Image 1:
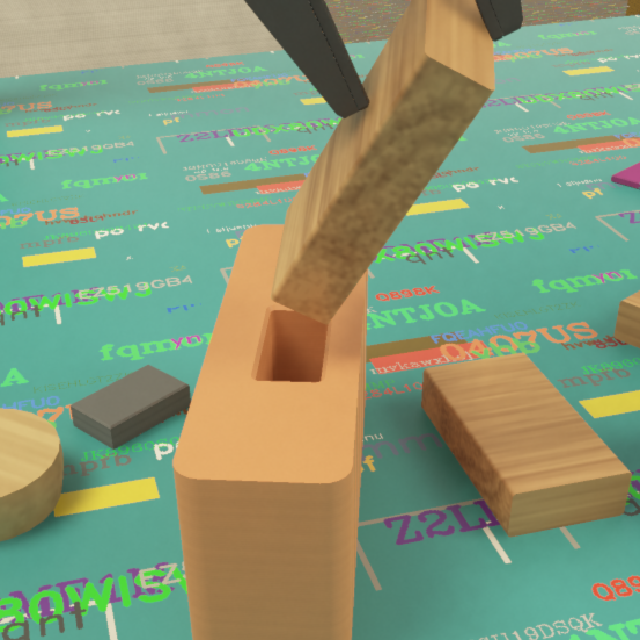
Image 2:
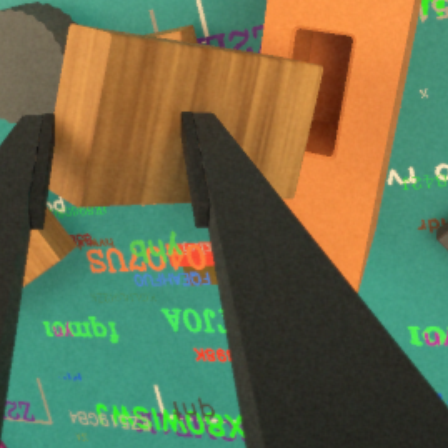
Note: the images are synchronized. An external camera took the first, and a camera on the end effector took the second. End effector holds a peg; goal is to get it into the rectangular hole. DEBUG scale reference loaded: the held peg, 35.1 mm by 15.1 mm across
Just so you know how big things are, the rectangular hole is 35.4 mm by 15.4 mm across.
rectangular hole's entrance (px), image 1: [294, 341]
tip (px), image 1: [307, 264]
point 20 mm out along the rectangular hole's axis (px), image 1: [292, 266]
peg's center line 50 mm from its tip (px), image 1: [415, 96]
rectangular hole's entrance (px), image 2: [314, 94]
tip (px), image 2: [285, 126]
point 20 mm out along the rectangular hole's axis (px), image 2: [299, 114]
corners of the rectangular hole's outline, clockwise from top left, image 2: [295, 28], [353, 37], [332, 158], [278, 146]
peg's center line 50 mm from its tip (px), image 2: [138, 117]
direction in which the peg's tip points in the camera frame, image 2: [0.79, 0.07, 0.61]
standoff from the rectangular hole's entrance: 18.5 mm
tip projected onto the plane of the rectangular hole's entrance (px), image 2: [300, 107]
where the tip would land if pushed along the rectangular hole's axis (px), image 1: [308, 332]
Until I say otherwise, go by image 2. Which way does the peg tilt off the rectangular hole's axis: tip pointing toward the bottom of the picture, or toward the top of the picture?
down
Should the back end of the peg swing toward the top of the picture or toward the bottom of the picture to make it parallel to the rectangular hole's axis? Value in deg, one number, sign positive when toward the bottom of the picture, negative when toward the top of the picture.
14
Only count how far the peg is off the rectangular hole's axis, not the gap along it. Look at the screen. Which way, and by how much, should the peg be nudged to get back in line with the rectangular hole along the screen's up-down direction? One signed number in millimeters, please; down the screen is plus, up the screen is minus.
-4.3 mm
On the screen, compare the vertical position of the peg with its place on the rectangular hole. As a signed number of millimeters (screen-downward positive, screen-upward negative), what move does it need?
-4.3 mm
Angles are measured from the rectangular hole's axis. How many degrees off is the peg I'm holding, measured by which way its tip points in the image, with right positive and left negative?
27°
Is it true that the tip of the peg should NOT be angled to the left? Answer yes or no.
no
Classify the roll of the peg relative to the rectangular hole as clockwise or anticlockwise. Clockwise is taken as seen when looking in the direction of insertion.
anticlockwise
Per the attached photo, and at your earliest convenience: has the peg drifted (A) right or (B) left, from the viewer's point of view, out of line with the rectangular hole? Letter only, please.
B
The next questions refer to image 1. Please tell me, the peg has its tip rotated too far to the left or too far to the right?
Too far to the left.
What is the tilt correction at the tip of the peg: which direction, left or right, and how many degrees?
Right, 27°
